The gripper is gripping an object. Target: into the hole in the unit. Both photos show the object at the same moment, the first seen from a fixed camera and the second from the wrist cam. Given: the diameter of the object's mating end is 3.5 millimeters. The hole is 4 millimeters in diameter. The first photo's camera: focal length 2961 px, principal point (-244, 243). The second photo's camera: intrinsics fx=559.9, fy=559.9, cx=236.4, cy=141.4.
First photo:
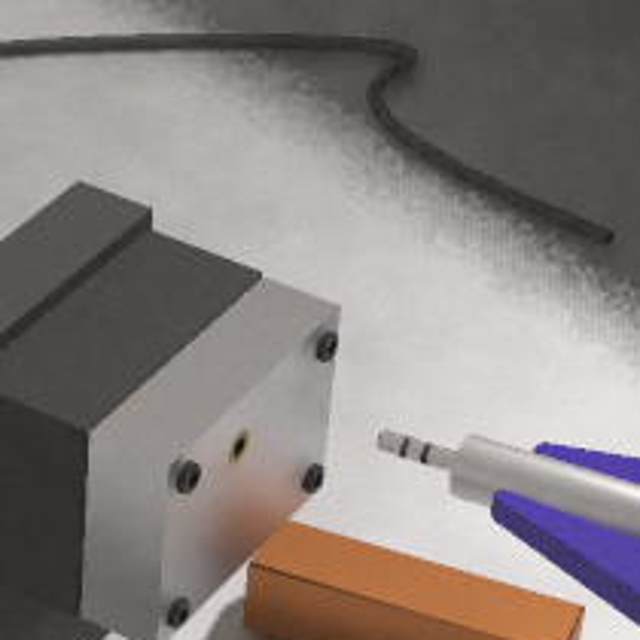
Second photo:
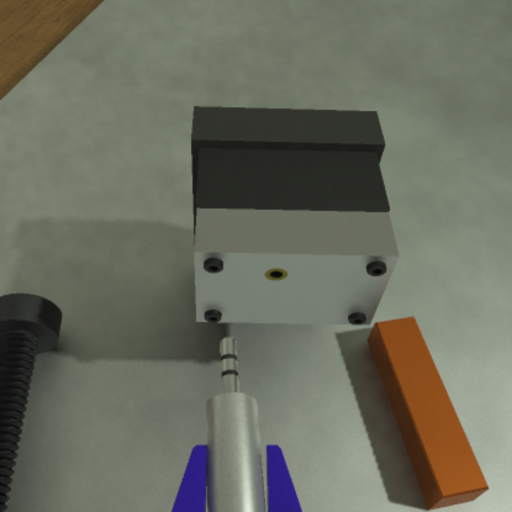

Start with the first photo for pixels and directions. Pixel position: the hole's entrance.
(238, 447)

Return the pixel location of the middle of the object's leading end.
(380, 439)

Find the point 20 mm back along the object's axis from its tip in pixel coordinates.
(498, 476)

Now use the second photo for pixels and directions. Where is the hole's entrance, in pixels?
(276, 274)

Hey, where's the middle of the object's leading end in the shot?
(227, 339)

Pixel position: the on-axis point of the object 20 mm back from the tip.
(232, 435)

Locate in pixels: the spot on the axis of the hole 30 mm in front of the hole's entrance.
(282, 376)

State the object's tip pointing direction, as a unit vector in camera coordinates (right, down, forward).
[-0.06, -0.67, 0.74]

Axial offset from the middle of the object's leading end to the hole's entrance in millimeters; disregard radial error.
33 mm

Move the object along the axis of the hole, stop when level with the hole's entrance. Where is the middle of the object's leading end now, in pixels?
(229, 220)

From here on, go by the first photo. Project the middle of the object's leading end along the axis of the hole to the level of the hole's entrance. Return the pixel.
(204, 367)

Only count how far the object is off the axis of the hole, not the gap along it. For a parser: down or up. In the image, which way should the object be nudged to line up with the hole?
down

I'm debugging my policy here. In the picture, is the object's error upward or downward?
Upward

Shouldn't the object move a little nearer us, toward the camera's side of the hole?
No

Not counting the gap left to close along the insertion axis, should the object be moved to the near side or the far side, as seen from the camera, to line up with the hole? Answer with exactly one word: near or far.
far

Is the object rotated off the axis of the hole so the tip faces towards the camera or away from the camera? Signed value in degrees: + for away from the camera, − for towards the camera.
-1

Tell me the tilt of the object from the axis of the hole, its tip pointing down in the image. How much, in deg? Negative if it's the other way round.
4

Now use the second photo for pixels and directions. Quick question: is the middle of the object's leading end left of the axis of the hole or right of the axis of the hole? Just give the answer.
left

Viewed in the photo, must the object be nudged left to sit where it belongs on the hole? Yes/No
No
